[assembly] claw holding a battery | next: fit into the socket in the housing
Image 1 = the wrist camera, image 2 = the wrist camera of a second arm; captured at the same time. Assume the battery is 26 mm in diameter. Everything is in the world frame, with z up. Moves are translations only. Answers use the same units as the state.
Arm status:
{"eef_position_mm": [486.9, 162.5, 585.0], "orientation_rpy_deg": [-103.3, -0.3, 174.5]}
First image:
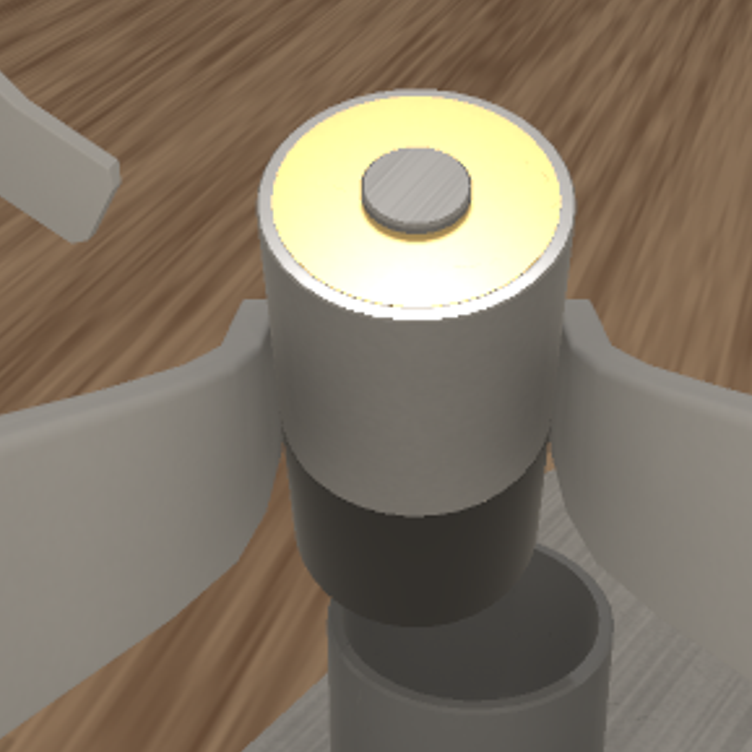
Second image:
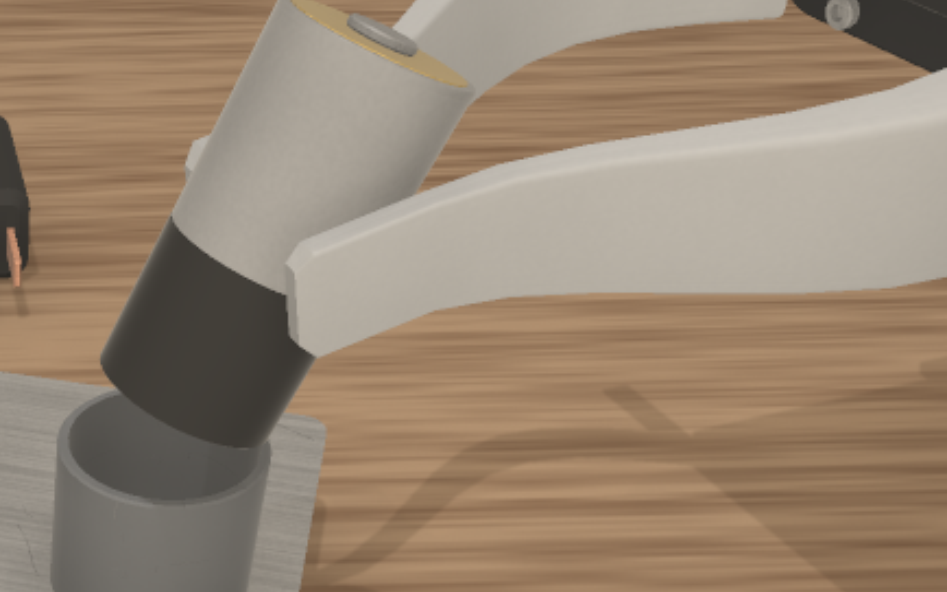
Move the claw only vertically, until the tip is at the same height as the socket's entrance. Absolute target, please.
[486.9, 162.5, 573.2]
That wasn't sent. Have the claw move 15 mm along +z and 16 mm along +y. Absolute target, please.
[486.9, 178.5, 600.0]
